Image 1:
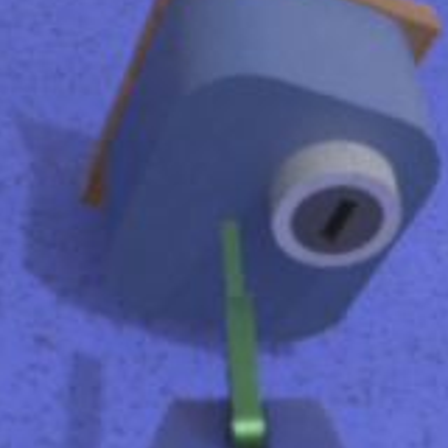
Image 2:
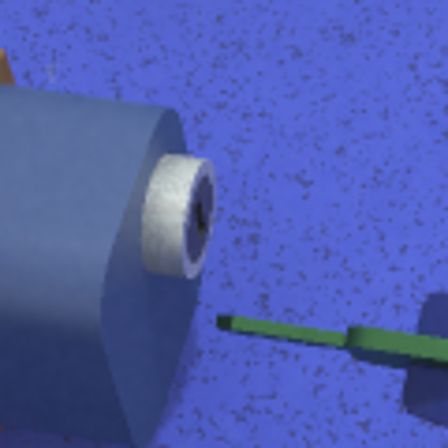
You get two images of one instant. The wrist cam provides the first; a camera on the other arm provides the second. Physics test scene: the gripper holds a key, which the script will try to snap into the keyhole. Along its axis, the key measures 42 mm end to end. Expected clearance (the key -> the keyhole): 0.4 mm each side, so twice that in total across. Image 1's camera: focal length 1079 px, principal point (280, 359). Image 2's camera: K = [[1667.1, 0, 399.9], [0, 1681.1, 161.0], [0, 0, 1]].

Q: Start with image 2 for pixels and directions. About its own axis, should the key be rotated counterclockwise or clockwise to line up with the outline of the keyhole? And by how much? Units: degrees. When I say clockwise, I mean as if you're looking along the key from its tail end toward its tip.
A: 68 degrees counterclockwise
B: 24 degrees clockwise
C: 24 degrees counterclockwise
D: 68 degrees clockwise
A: B
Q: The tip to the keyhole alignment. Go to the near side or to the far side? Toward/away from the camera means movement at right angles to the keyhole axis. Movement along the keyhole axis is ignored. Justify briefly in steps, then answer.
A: Image 2: tip at (217, 322), keyhole at (199, 219)
Image 1: tip at (228, 227), keyhole at (337, 221)
Let g be the gap along the axis, d the offset away from image 2's camera, and s the offset downward in image 2
s ≈ 14.7 mm
In image 2 it looks 4.9 mm out along the axis: 0.97 g + 0.25 d - 0.01 s = 4.9
In image 1 it looks -1.8 mm out along the axis: 0.7 g + 0.72 d - 0.03 s = -1.8
Solving: g = 7.6 mm, d = -9.3 mm
Final answer: far side
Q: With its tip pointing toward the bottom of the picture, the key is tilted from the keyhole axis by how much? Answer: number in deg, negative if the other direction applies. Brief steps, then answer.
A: Tip at (217, 322)
30 mm back along its center line: (418, 354)
If it were straight, that would be at (418, 354)
The difference has a component of 0.1 px toward the top of the picture
At about 7.04 px/mm, that's 0.1 / 7.04 = 0.0 mm
Its tail end leans asin(0.0 / 30) = 0° that way
Final answer: 0
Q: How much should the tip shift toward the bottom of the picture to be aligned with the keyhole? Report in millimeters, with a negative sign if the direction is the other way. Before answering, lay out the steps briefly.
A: Tip at (217, 322), keyhole at (199, 219)
Gap along the axis ≈ 7.5 mm
Pushed straight in, it lands at (168, 314)
Its miss has a component of 99.1 px toward the bottom of the picture
Scale that way ≈ 6.73 px/mm
Offset = 99.1 / 6.73 = 14.7 mm
Final answer: -14.7
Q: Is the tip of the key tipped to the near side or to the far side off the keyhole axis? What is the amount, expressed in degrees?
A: 0 degrees
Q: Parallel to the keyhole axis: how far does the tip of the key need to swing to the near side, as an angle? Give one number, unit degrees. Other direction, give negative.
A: 0
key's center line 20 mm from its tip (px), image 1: (237, 341)
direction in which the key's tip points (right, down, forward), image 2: [-0.98, -0.14, 0.13]
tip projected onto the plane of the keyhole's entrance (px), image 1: (225, 189)
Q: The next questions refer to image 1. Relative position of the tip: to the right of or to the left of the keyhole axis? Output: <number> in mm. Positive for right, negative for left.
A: -15.0
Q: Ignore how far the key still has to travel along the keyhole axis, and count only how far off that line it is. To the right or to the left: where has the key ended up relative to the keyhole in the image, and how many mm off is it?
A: To the left, 15.0 mm
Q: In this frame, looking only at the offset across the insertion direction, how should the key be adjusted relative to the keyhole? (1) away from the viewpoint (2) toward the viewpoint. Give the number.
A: 1
